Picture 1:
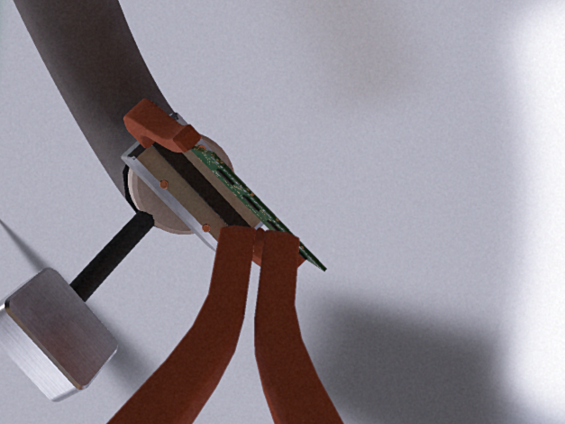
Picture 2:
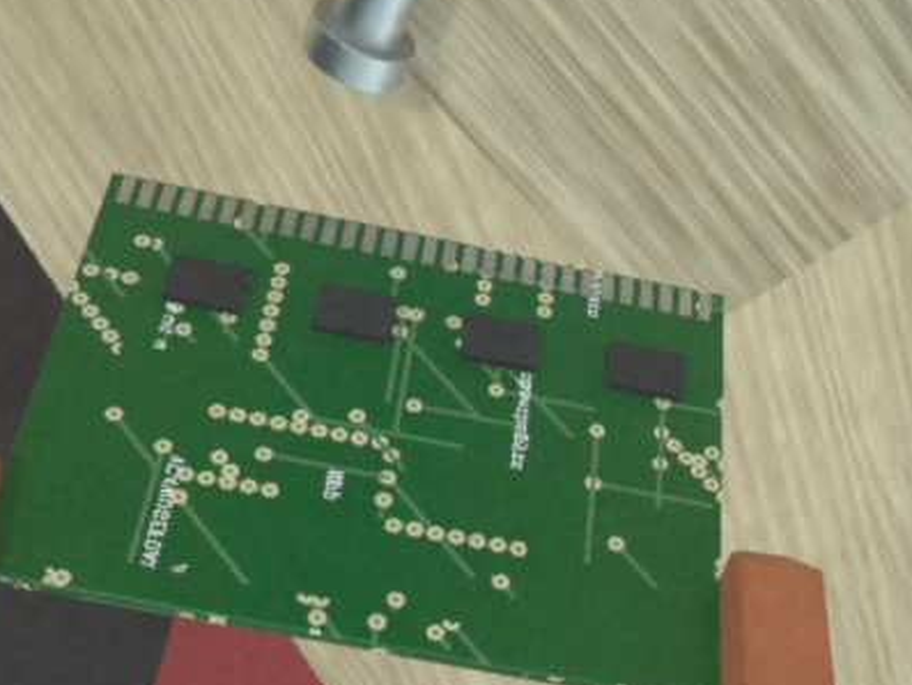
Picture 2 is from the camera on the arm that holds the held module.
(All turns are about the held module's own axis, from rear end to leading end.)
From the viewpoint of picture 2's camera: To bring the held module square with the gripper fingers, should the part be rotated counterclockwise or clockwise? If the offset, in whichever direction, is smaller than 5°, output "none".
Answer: none

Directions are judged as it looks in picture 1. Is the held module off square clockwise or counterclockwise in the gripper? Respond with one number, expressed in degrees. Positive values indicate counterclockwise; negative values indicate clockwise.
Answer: +2
